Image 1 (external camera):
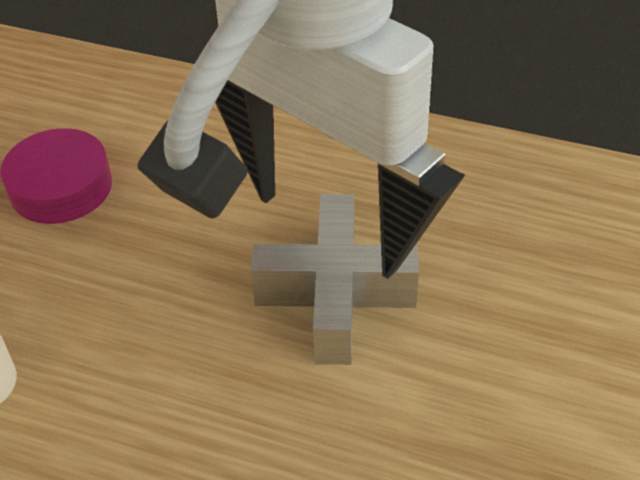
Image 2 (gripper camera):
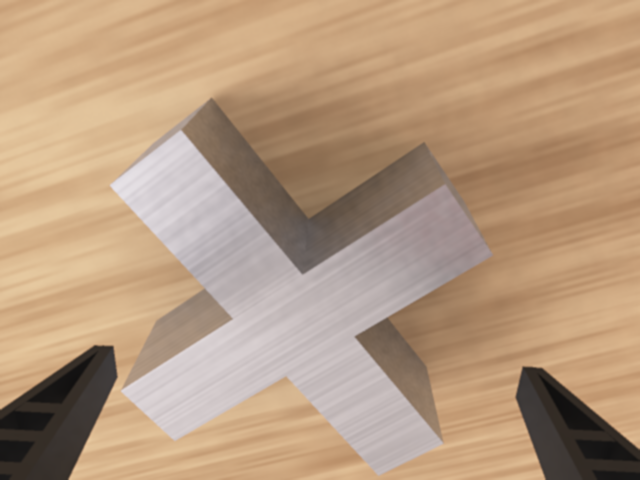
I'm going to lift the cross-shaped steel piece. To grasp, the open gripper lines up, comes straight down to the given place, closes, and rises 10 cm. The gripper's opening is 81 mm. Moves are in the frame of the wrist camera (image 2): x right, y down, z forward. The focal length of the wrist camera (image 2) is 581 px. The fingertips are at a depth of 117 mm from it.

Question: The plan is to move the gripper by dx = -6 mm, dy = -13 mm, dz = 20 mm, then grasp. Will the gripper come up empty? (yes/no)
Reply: no
